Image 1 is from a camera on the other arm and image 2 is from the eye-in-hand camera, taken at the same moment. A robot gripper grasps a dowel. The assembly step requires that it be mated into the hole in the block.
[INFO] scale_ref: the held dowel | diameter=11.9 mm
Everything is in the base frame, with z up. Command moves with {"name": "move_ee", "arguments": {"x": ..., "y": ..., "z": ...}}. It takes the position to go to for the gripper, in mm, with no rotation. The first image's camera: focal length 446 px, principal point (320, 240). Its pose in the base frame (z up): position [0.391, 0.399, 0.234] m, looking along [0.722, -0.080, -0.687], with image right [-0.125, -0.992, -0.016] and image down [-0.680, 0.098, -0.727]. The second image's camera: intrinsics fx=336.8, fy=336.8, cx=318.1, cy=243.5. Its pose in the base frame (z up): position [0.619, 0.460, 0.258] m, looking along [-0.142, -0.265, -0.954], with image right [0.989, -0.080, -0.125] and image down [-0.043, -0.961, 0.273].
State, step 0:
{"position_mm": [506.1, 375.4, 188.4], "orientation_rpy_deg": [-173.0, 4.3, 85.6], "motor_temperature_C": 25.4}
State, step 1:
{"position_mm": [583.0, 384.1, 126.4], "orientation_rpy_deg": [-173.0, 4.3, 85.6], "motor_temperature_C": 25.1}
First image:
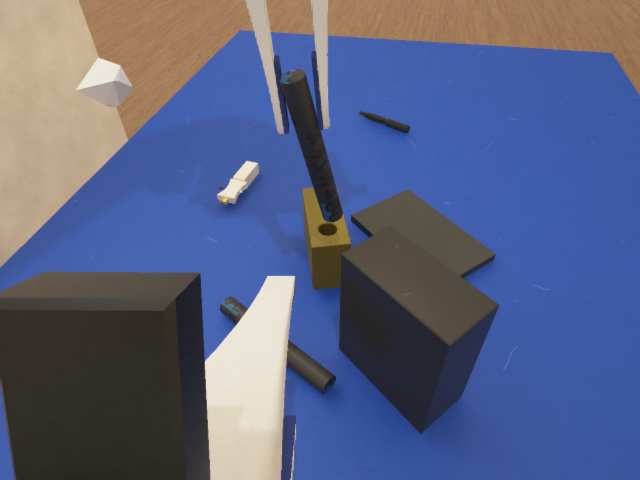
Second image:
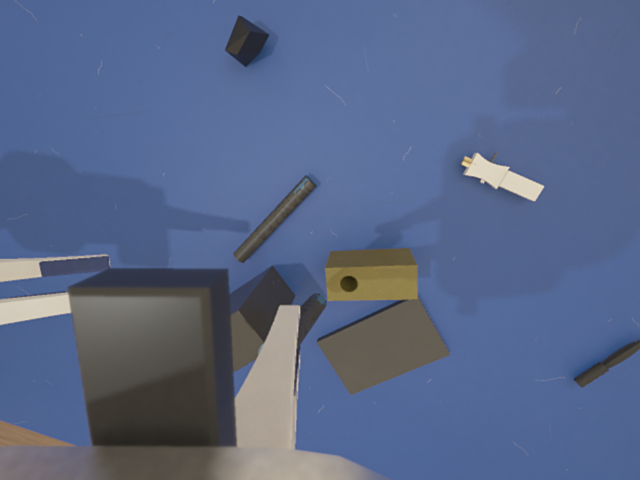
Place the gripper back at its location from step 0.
{"name": "move_ee", "arguments": {"x": 506.1, "y": 375.4, "z": 188.4}}

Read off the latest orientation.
[-173.0, 4.3, 85.6]
